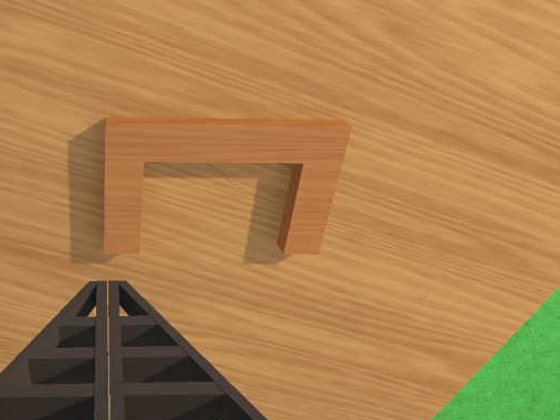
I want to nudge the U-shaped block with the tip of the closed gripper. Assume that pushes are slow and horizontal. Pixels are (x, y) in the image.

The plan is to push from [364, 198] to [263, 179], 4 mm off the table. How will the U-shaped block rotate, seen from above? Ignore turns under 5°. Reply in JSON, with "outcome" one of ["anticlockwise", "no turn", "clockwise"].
{"outcome": "no turn"}
